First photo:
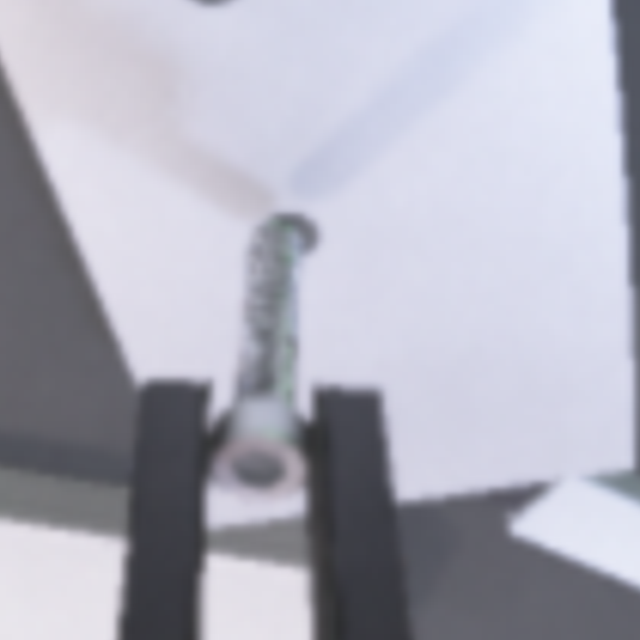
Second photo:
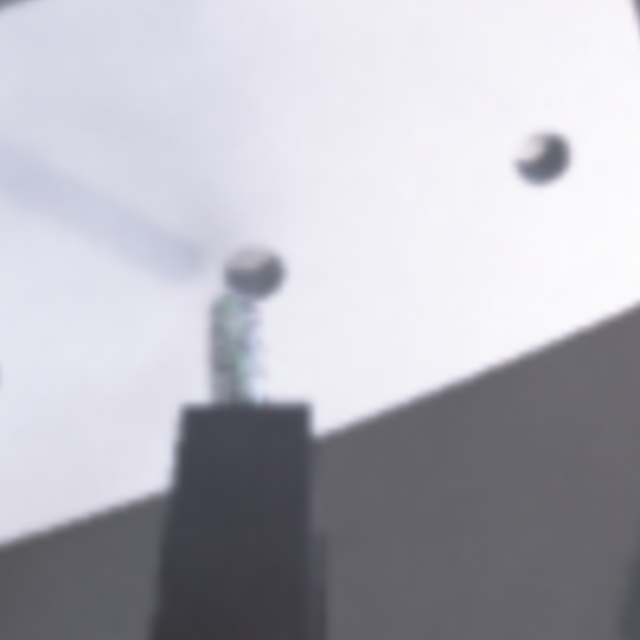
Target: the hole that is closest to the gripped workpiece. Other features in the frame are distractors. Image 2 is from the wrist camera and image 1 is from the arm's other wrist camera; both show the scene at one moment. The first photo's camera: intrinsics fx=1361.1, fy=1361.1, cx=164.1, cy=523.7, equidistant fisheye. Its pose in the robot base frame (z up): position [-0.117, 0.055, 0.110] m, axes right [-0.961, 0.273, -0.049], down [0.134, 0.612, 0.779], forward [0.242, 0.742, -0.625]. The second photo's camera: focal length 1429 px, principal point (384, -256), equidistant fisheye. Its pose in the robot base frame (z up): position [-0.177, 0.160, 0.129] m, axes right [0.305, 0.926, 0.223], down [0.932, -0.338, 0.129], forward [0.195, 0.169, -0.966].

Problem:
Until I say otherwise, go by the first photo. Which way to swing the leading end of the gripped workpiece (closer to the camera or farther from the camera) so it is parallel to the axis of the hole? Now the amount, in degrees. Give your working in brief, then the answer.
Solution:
Leading end at (274, 243)
30 mm back along its center line: (262, 418)
If it were straight, that would be at (277, 445)
The difference has a component of 25.1 px closer to the camera
At about 7.22 px/mm, that's 25.1 / 7.22 = 3.5 mm
Its rear end leans asin(3.5 / 30) = 7° that way, so its leading end points farther from the camera
Answer: closer, 7°
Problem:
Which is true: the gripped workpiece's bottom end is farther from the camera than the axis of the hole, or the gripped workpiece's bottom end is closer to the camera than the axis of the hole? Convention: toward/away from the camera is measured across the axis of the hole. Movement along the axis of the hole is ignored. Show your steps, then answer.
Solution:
The first photo: leading end at (274, 243), hole at (288, 236)
The second photo: leading end at (235, 313), hole at (254, 274)
Let g be the gap along the axis, d the offset away from the first photo's camera, and s the offset to the right in the first photo
s ≈ -1.6 mm
In the first photo it looks 0.7 mm out along the axis: 0.63 g + 0.78 d + 0.01 s = 0.7
In the second photo it looks -3.3 mm across the axis (right is positive): 0.99 d + 0.11 s = -3.3
Solving: g = 5.0 mm, d = -3.2 mm
Answer: closer
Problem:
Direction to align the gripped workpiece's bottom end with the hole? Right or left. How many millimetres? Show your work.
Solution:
Leading end at (274, 243), hole at (288, 236)
Gap along the axis ≈ 5.0 mm
Pushed straight in, it lands at (274, 215)
Its miss has a component of 13.7 px left
Scale that way ≈ 8.81 px/mm
Offset = 13.7 / 8.81 = 1.6 mm
Answer: right, 1.6 mm
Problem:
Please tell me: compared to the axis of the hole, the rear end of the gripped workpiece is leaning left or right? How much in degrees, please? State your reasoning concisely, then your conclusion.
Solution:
Leading end at (274, 243)
30 mm back along its center line: (262, 418)
If it were straight, that would be at (277, 445)
The difference has a component of 13.6 px left
At about 10.65 px/mm, that's 13.6 / 10.65 = 1.3 mm
Its rear end leans asin(1.3 / 30) = 2° that way, so its leading end points right
Answer: left, 2°
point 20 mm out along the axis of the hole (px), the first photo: (291, 357)
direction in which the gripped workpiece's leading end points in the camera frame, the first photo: [0.10, -0.70, 0.71]
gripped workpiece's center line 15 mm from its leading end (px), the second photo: (238, 395)
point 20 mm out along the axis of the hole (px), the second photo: (283, 368)
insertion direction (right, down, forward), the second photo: [-0.22, -0.13, 0.97]
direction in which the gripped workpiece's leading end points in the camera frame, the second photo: [-0.11, -0.19, 0.98]
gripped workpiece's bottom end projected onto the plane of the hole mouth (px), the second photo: (229, 291)
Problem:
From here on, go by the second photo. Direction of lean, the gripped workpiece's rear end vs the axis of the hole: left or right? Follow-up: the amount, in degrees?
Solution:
left, 7°
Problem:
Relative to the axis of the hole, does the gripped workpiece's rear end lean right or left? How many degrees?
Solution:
left, 7°
